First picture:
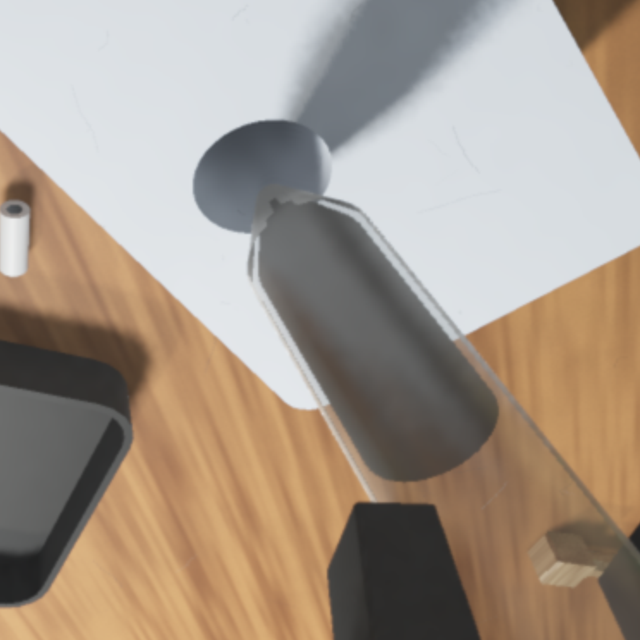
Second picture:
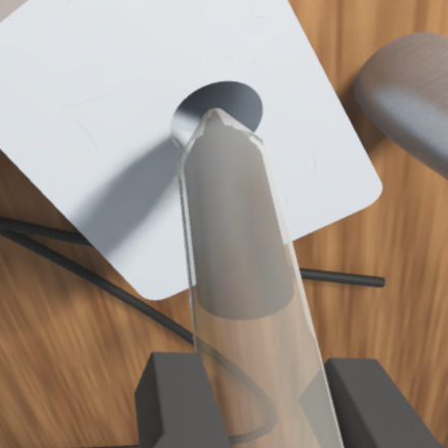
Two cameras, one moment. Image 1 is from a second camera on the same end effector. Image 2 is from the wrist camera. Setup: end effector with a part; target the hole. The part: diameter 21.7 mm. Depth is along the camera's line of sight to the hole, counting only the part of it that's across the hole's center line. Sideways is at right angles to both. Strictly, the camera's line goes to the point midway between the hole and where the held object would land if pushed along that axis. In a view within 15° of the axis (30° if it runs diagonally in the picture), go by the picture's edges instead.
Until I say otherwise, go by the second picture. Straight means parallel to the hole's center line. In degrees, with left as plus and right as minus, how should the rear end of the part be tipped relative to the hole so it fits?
-10°
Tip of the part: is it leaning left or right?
Right.
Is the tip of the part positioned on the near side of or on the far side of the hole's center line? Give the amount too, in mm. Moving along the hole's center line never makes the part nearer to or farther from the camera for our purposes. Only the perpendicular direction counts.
3.1 mm to the near side
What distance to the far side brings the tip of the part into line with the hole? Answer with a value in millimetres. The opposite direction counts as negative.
3.1
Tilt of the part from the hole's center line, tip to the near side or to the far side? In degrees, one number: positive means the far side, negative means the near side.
-1
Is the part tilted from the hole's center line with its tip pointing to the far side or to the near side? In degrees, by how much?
1 deg to the near side
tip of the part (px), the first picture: (270, 197)
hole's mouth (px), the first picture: (261, 179)
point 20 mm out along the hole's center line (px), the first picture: (284, 250)
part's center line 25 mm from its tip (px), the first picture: (323, 275)
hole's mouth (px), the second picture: (215, 120)
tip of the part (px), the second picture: (214, 116)
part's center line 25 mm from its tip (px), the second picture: (224, 177)
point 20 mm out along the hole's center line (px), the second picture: (237, 162)
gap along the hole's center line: 1.9 mm
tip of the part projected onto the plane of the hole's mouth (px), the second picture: (212, 112)
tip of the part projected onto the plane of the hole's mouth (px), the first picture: (268, 190)
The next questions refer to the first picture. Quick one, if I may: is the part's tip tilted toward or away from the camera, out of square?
Away
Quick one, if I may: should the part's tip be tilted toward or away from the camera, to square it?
Toward
